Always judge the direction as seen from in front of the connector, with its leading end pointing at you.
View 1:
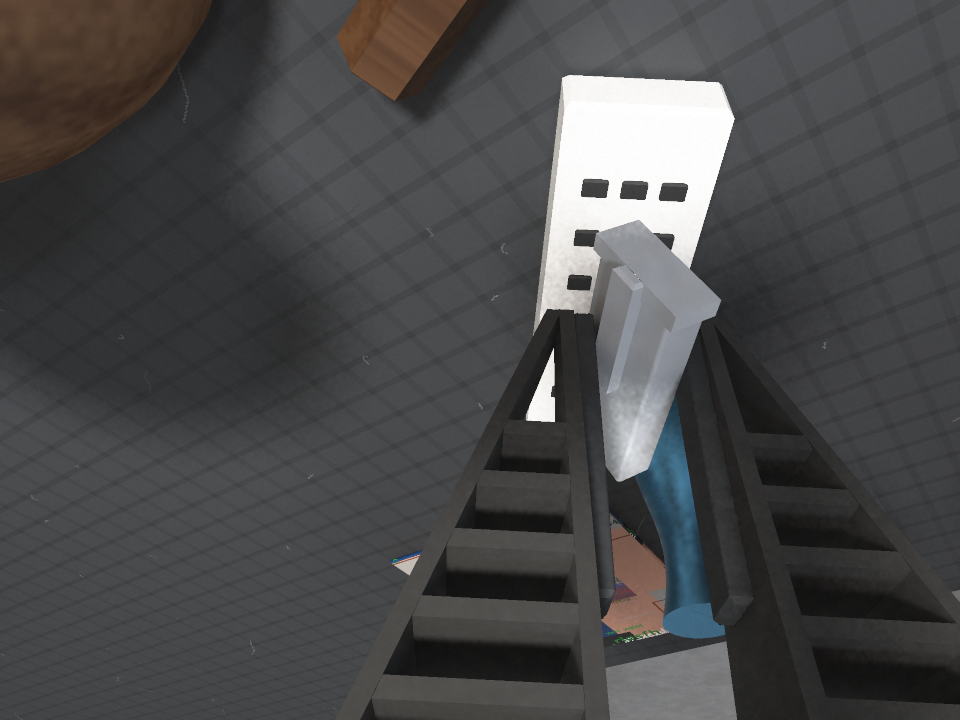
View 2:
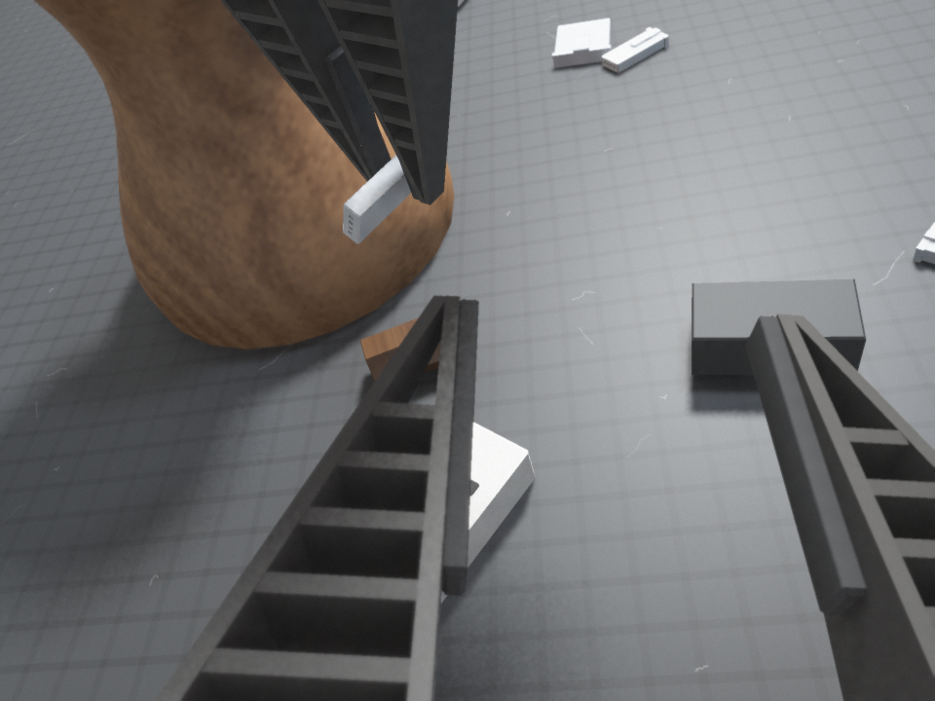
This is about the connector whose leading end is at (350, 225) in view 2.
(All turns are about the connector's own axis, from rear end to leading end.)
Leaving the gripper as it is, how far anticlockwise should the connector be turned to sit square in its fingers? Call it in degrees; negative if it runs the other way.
29.8

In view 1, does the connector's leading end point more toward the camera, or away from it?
away
